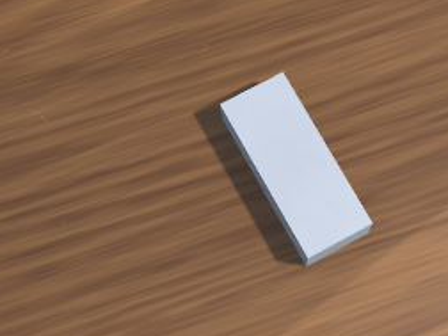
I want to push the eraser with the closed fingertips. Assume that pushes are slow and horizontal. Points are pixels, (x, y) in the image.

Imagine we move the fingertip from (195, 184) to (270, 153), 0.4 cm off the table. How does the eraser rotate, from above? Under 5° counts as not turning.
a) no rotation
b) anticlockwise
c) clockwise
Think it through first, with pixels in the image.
In the image, it goes mostly right.
The center of mass is at (294, 169).
The push's line passes above the center of mass.
Pushing right, above the center of mass, turns it clockwise.
Answer: c
